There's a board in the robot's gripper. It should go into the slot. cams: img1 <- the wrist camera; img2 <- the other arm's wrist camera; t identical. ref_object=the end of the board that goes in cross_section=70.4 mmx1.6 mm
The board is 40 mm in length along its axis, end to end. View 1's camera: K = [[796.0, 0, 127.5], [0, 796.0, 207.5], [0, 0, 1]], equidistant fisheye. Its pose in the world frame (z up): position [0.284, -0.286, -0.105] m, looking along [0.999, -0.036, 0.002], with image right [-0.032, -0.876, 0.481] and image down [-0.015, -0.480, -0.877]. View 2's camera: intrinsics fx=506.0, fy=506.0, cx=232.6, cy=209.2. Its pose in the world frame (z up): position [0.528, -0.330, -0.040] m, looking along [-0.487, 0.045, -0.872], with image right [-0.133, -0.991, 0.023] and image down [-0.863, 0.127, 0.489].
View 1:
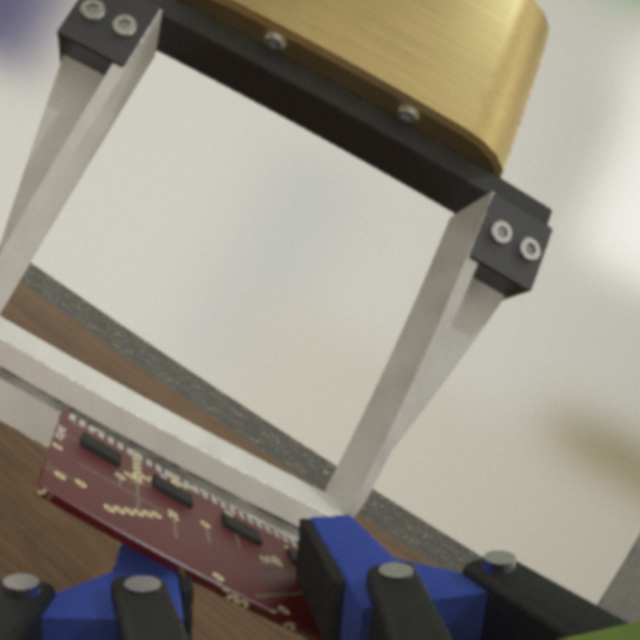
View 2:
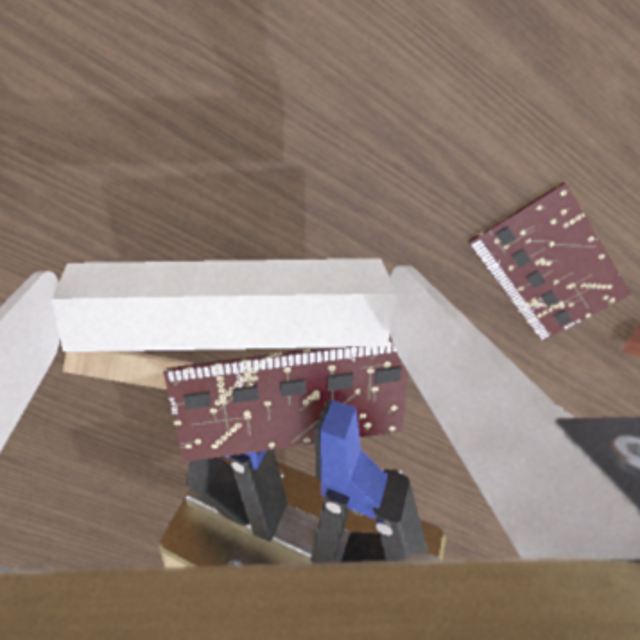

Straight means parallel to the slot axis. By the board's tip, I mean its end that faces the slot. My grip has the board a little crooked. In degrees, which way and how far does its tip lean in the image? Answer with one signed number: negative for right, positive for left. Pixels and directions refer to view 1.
5°
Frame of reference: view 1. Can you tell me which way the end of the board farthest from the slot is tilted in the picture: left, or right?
Right
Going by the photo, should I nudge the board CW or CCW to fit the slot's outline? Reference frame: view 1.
Nudge it 3° CCW.
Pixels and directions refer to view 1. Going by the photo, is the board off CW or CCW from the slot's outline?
It's off 3° CW.
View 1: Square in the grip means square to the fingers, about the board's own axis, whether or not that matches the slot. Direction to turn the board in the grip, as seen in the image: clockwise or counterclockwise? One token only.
counterclockwise
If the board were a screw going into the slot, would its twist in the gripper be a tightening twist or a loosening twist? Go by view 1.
It would be a tightening twist of 32 degrees.
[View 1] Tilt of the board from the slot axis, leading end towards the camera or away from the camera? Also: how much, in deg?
2° towards
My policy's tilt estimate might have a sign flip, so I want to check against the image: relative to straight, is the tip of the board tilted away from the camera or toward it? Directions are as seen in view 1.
The tip is tilted toward the camera.
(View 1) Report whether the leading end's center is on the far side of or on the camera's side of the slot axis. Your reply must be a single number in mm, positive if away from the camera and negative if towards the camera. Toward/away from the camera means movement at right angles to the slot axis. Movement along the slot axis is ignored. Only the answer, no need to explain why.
6.9
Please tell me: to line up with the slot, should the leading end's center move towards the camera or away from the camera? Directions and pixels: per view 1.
towards
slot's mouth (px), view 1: (155, 459)
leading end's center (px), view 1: (224, 507)
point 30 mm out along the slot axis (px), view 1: (146, 509)
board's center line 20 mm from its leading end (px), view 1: (239, 550)
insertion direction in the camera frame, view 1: [0.08, 0.04, 1.00]
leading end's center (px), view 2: (287, 353)
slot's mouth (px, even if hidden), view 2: (234, 332)
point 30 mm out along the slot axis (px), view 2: (234, 407)
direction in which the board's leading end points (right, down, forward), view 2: [-0.10, -0.87, -0.49]
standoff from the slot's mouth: 7.9 mm
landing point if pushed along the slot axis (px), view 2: (289, 332)
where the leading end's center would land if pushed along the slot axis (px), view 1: (223, 494)
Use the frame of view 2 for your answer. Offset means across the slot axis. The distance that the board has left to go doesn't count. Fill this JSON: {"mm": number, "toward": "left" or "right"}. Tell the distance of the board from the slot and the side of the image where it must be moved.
{"mm": 14.9, "toward": "left"}
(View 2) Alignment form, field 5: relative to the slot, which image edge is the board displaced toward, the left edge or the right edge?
Right edge
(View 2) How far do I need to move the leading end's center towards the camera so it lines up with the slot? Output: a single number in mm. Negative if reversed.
1.2
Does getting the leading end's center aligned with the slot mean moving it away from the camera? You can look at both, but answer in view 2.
no
